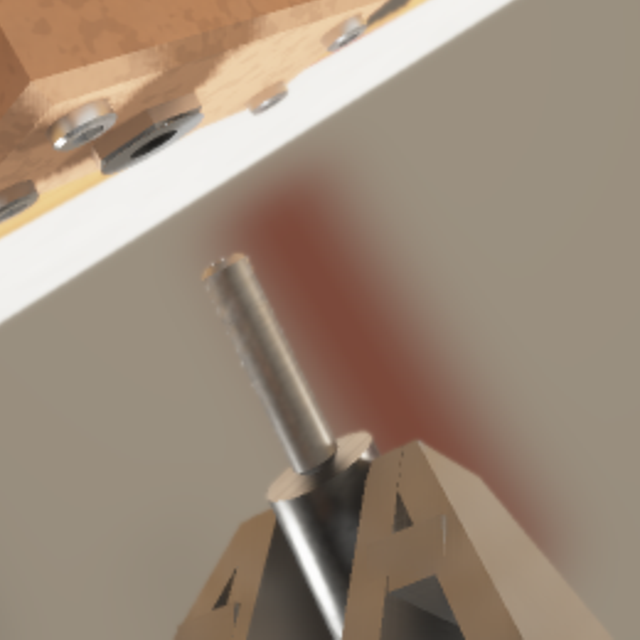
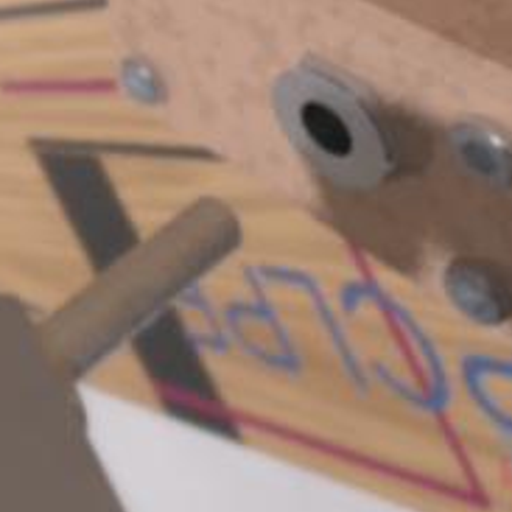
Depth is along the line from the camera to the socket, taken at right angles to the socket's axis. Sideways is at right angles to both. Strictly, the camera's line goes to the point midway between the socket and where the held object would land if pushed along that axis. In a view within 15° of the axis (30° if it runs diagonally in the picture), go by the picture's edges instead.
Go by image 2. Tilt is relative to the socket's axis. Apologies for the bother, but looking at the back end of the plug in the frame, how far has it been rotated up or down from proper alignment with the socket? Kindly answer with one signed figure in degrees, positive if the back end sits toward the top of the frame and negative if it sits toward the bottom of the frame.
+2°
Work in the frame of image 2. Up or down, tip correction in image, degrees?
Up 2°
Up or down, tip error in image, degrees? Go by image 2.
Down 2°
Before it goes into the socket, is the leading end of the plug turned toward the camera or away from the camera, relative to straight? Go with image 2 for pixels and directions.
away
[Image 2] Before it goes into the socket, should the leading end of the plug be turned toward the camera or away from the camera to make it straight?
toward
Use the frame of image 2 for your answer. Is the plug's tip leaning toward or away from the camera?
It's leaning away from the camera.
